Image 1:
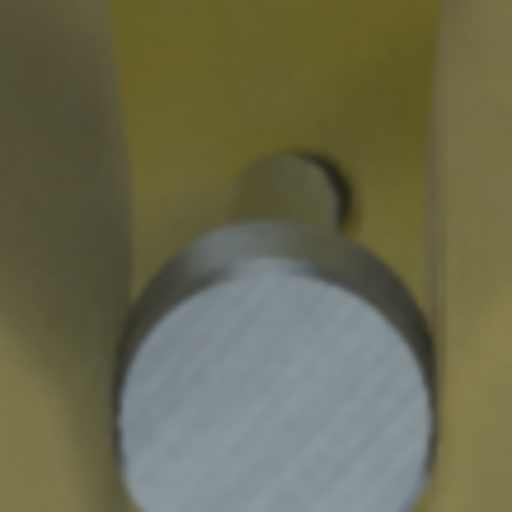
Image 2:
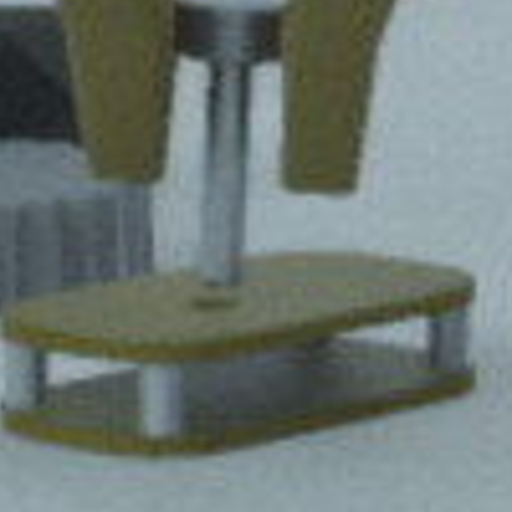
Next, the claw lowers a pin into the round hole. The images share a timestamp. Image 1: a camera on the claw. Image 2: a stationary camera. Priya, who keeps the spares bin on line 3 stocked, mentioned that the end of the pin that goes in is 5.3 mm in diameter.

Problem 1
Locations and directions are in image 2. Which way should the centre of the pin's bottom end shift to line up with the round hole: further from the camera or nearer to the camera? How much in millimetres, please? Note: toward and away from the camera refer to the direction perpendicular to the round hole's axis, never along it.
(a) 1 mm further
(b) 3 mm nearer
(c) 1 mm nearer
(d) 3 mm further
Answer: a
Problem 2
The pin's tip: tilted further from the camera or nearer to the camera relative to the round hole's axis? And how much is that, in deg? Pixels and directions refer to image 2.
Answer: Further, 0.7 degrees
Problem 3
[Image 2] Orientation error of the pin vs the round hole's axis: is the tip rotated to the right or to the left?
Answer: Left
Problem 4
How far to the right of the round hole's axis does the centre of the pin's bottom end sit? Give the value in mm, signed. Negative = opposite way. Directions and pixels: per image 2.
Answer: 1
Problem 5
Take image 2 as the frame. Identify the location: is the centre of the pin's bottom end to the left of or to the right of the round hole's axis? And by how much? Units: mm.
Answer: Right, 1 mm
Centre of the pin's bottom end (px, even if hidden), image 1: [281, 203]
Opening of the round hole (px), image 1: [299, 210]
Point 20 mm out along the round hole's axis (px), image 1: [323, 338]
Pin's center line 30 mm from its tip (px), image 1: [275, 407]
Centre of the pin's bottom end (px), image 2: [219, 284]
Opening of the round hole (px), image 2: [211, 304]
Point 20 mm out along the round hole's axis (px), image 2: [210, 127]
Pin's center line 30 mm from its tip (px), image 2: [233, 17]
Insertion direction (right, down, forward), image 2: [0.00, 0.94, 0.34]
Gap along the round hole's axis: 2 mm
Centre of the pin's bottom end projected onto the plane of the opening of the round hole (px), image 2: [220, 305]
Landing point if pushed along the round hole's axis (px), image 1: [279, 189]
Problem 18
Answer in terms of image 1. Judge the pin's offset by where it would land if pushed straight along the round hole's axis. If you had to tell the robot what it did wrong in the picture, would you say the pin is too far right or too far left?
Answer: I'd say it's too far left.
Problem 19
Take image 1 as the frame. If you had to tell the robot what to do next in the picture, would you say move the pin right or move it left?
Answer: I'd say move it right.
